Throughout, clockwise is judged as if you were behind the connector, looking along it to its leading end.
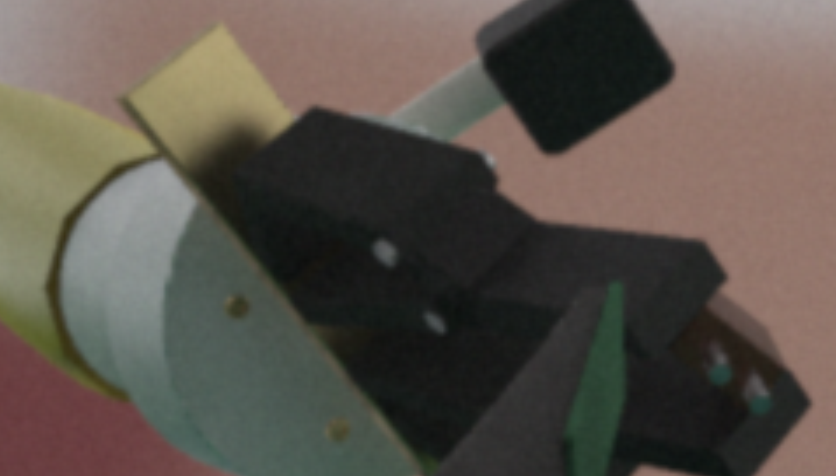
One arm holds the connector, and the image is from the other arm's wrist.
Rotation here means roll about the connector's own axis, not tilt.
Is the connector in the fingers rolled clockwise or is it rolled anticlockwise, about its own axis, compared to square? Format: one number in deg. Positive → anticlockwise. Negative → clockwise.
-16
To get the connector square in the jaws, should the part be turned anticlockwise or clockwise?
anticlockwise
